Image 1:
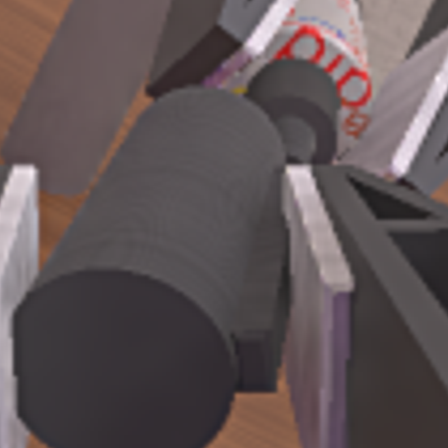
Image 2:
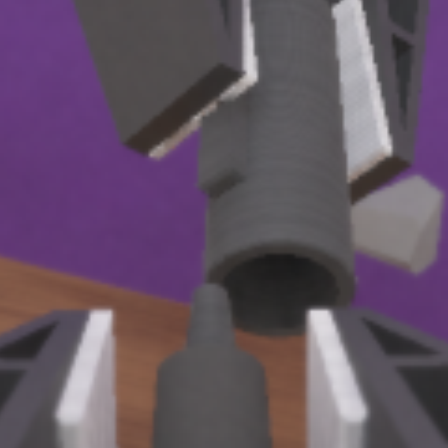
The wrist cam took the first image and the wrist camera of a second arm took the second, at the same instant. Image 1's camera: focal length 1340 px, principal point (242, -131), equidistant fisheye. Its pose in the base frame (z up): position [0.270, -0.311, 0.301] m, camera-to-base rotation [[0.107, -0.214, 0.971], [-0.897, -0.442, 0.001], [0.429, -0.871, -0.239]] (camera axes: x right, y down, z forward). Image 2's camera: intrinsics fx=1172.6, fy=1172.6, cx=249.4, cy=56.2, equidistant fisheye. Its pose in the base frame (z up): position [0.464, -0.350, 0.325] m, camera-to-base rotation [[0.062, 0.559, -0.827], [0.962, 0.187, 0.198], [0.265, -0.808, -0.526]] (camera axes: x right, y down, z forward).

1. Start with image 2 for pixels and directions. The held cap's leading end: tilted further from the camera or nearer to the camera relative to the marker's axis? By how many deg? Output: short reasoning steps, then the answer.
Leading end at (279, 292)
30 mm back along its center line: (276, 96)
If it were straight, that would be at (267, 90)
The difference has a component of 6.2 px further from the camera
At about 6.27 px/mm, that's 6.2 / 6.27 = 1.0 mm
Its tail end leans asin(1.0 / 30) = 2° that way, so its leading end points nearer to the camera
Answer: 2° nearer
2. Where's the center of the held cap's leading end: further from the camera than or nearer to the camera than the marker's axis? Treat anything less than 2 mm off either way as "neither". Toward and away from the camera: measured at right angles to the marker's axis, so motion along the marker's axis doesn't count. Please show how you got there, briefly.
Image 2: leading end at (279, 292), marker at (210, 294)
Image 1: leading end at (204, 162), marker at (287, 170)
Let g be the gap along the axis, d the offset away from image 2's camera, and s the offset to the right in image 2
s ≈ 6.7 mm
In image 2 it looks 0.1 mm out along the axis: 0.79 g - 0.61 d + 0.02 s = 0.1
In image 1 it looks -0.2 mm out along the axis: 0.33 g + 0.73 d - 0.6 s = -0.2
Solving: g = 3.0 mm, d = 3.9 mm
Answer: Further
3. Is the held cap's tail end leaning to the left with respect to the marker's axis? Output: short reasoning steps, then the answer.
Leading end at (279, 292)
30 mm back along its center line: (276, 96)
If it were straight, that would be at (267, 90)
The difference has a component of 9.3 px to the right
At about 8.5 px/mm, that's 9.3 / 8.5 = 1.1 mm
Its tail end leans asin(1.1 / 30) = 2° that way, so its leading end points to the left
Answer: No
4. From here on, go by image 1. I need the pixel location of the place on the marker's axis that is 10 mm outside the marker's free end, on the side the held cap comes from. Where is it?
(284, 207)
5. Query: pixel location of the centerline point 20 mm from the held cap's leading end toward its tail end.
(171, 242)
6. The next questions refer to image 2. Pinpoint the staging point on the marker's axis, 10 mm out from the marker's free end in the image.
(209, 216)
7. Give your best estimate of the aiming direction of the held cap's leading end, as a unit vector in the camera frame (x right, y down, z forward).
[-0.01, 0.63, -0.78]
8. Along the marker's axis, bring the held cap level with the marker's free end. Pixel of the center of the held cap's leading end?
(280, 316)
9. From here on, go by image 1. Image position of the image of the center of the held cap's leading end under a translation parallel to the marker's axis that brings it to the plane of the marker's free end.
(207, 153)
